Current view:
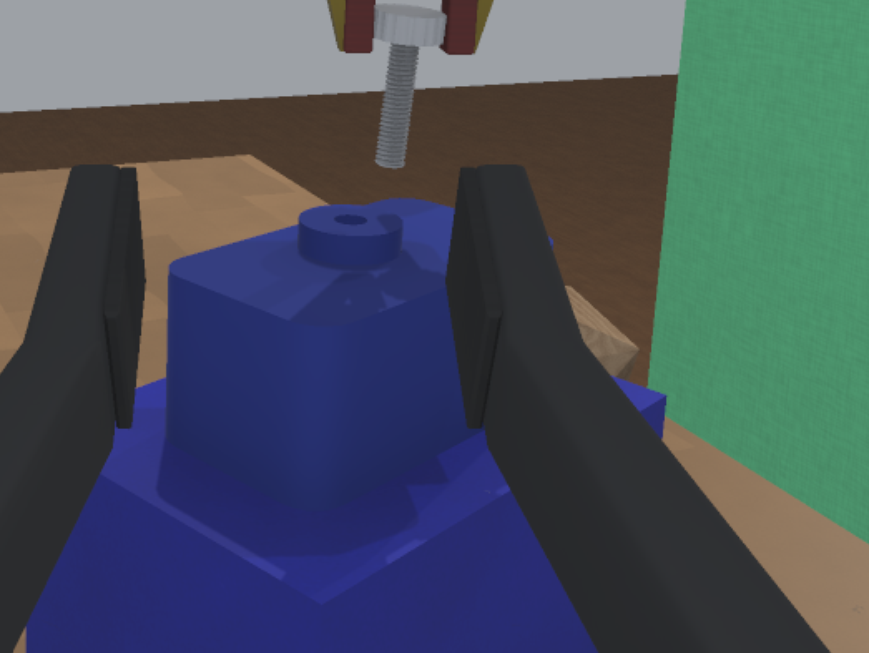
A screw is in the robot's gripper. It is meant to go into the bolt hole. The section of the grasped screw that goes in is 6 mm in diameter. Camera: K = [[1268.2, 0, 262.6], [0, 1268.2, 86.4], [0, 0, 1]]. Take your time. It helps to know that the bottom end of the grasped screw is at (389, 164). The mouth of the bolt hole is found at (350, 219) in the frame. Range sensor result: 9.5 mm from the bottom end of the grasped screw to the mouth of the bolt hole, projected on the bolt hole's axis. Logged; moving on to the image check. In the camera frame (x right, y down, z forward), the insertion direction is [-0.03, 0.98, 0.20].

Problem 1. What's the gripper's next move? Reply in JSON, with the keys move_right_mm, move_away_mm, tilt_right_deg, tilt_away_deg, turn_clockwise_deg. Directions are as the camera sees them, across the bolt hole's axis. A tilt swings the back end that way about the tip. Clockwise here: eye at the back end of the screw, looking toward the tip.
{"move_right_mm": -7.0, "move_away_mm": -8.1, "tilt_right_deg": -4, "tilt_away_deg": 2, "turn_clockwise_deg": 0}
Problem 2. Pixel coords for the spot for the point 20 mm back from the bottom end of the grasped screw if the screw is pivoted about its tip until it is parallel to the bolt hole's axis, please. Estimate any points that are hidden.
(394, 65)
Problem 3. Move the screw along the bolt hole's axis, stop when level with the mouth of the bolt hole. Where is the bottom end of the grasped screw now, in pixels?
(387, 209)
